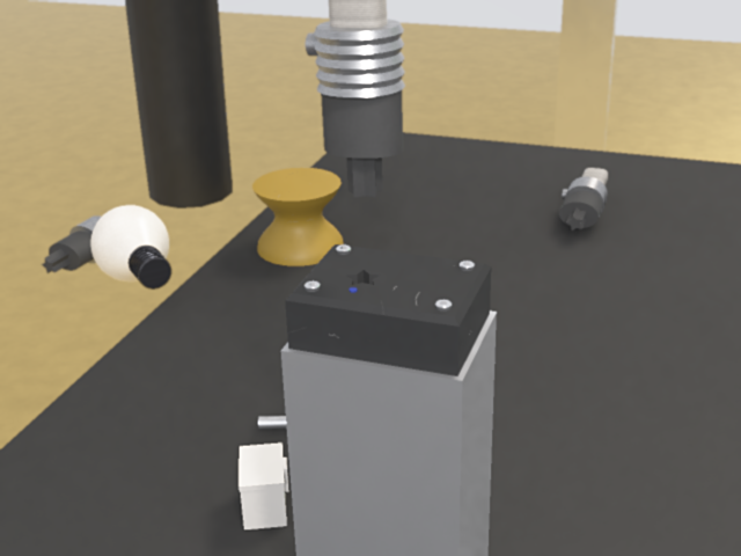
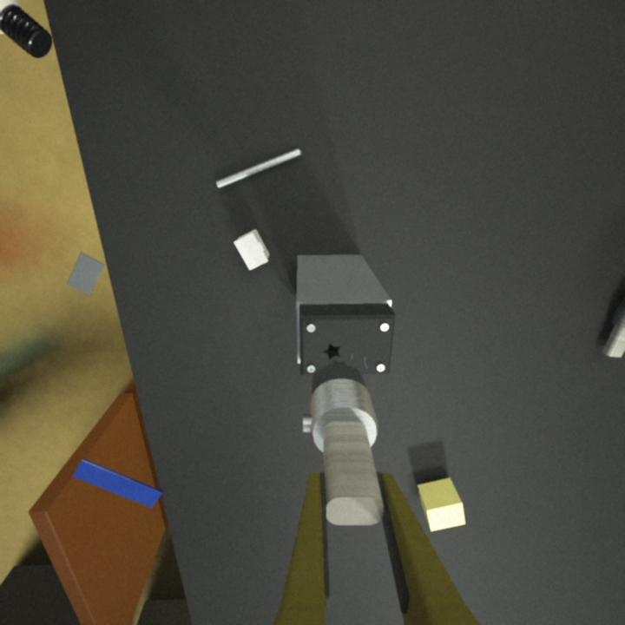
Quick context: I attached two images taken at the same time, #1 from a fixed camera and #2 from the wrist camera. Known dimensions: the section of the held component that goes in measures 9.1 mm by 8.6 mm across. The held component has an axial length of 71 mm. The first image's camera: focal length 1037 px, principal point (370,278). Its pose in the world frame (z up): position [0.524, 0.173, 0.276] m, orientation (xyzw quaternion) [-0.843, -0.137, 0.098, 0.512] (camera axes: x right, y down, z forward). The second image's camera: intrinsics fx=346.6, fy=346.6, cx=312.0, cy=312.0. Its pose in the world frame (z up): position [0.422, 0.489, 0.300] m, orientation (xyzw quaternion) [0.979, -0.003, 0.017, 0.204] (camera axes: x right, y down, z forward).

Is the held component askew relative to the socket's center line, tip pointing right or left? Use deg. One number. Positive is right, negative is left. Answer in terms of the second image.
1.3
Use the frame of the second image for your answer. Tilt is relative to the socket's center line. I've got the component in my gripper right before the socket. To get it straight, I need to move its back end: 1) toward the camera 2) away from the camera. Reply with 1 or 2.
2
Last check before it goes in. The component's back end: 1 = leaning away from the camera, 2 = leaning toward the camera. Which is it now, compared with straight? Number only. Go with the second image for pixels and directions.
2
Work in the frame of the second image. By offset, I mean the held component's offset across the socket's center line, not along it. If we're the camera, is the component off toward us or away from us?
toward us
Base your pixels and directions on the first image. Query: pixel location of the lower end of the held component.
(365,193)
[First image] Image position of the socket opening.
(363,277)
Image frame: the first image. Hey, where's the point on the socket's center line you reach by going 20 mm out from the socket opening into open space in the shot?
(360,208)
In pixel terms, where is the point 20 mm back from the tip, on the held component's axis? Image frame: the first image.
(362,117)
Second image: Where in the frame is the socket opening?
(332,351)
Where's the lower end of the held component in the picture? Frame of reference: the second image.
(335,366)
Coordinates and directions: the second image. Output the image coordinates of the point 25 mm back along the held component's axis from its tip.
(340,400)
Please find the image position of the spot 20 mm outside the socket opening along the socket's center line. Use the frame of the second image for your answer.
(336,374)
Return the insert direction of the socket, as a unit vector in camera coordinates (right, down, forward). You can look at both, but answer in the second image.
[-0.04, -0.40, 0.92]
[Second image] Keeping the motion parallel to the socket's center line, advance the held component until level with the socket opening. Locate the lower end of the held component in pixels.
(331,342)
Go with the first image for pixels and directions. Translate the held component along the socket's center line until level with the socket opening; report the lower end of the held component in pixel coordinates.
(367,269)
